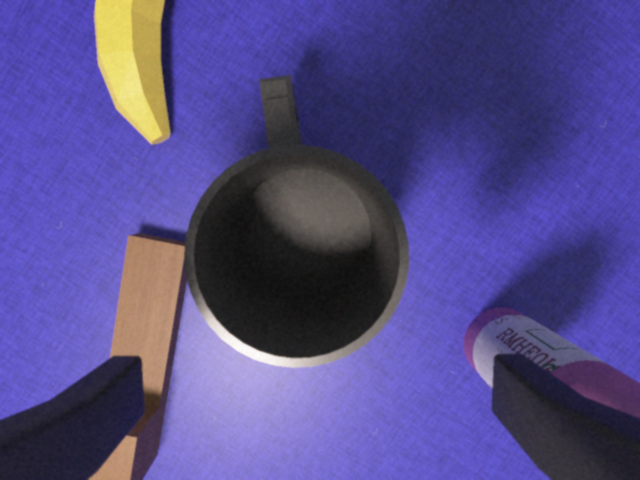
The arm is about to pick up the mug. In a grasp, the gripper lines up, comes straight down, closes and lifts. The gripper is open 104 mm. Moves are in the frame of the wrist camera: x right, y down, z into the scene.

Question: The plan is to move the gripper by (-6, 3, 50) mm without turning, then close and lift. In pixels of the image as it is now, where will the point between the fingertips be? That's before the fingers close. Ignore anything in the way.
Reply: (303, 349)

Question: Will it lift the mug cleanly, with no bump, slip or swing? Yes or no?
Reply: No

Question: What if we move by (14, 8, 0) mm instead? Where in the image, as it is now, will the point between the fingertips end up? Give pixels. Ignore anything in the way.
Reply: (366, 410)

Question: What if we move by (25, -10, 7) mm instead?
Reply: (398, 345)
